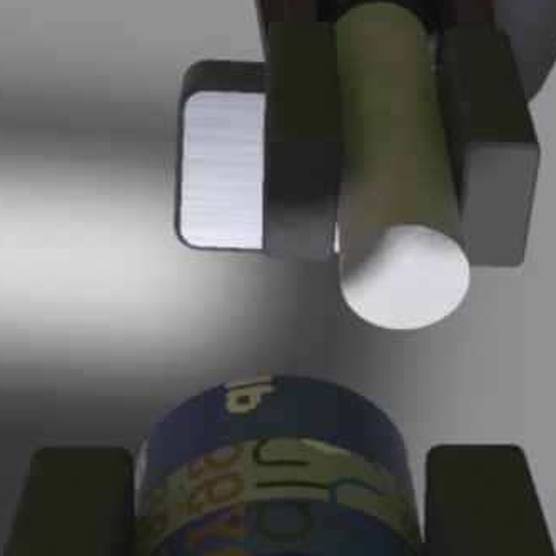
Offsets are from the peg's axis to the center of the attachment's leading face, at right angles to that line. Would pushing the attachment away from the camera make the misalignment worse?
No
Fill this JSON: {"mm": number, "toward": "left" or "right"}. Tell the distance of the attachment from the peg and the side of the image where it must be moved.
{"mm": 13.7, "toward": "right"}
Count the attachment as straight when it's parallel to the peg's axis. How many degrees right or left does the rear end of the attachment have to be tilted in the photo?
2° left.
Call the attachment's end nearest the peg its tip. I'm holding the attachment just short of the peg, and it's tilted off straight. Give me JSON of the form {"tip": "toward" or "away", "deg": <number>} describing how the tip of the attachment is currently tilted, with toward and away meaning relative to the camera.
{"tip": "toward", "deg": 2}
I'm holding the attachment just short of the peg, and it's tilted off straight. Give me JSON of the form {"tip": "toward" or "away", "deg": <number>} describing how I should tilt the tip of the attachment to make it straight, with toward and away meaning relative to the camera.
{"tip": "away", "deg": 2}
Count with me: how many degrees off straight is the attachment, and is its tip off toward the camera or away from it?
2 degrees, toward the camera.
